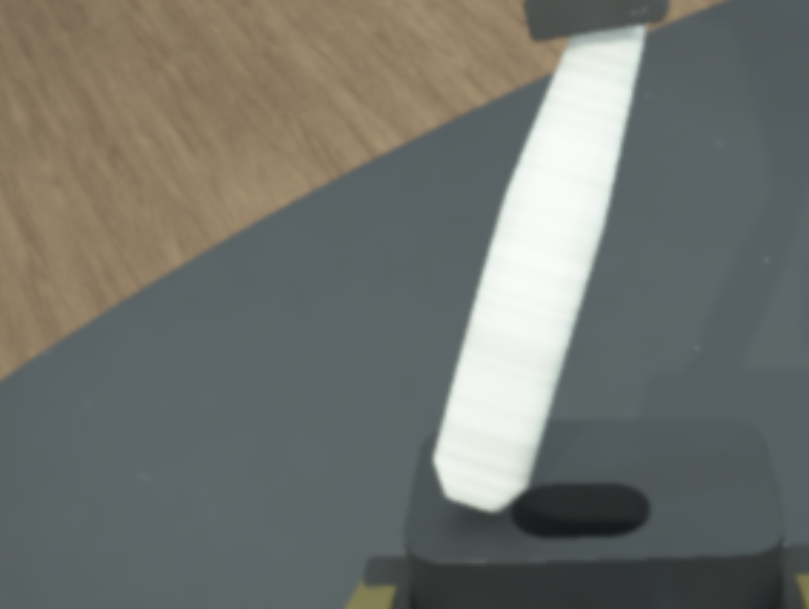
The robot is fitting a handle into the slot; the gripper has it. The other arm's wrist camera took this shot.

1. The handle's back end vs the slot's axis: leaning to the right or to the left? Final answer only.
Right
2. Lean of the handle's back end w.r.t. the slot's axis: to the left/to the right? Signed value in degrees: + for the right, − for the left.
19
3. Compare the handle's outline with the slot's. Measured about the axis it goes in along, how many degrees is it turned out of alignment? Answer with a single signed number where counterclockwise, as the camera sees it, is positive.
-10 degrees
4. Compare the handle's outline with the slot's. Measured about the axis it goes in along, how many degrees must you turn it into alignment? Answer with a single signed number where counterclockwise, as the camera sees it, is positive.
+10 degrees
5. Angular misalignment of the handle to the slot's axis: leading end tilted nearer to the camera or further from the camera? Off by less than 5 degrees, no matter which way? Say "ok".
Nearer
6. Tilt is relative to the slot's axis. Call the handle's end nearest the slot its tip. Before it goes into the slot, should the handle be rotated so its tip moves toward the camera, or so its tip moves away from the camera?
It should be rotated so its tip moves away from the camera.
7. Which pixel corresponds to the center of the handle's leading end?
(472, 500)
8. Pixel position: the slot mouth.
(580, 509)
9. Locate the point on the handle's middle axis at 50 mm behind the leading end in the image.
(582, 119)
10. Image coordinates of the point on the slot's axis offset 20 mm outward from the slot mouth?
(575, 377)
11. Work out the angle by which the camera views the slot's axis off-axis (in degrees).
51 degrees
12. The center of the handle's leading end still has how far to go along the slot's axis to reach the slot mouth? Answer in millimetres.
2 mm
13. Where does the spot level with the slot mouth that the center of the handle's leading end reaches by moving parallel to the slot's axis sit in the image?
(474, 511)
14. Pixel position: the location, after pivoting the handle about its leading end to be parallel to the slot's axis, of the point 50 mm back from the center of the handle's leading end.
(434, 121)
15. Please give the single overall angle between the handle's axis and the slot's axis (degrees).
28 degrees
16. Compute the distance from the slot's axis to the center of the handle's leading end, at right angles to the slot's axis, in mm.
14 mm
